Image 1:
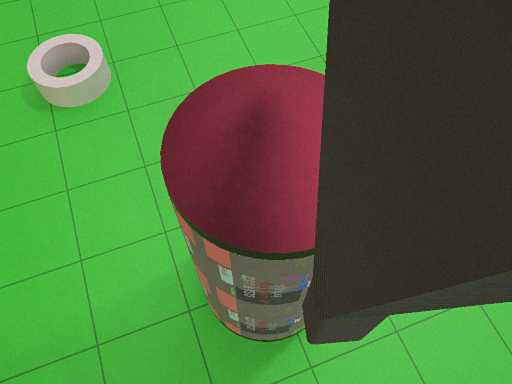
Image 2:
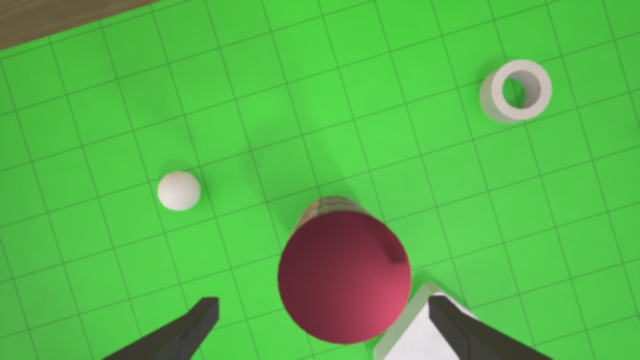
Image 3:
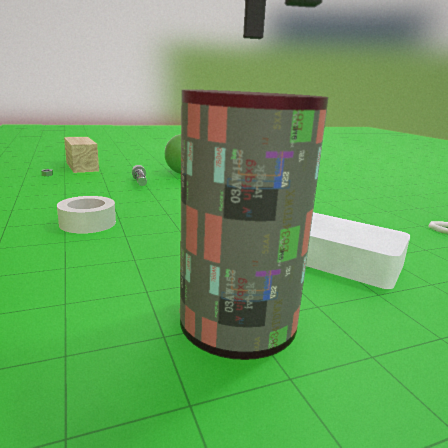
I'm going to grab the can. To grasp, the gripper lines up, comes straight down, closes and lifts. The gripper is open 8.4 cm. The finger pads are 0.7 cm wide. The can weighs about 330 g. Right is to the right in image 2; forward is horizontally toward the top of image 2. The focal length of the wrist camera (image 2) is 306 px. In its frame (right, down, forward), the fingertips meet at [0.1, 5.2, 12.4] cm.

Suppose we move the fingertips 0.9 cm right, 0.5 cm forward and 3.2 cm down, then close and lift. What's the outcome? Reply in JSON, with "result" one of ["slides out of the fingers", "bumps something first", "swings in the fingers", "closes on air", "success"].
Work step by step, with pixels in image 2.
Open fingertips: [258, 271] and [423, 270]
Their height above the table: 11.6 cm
Way in: clear.
The fingers overlap it by 0.6 cm from their tips.
Width at the pads: 6.5 cm
Once gripped, the pads press on it head-on.
Weight: about 330 g
Center of mass: [337, 248], 0.2 cm horizontally from the middle of where it's gripped
The pads can hold that.
Answer: {"result": "success"}

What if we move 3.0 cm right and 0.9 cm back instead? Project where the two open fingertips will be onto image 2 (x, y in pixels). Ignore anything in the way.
[292, 330] and [501, 329]

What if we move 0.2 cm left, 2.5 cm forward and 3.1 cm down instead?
[235, 232] and [402, 230]

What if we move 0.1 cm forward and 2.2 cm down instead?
[235, 287] and [411, 286]
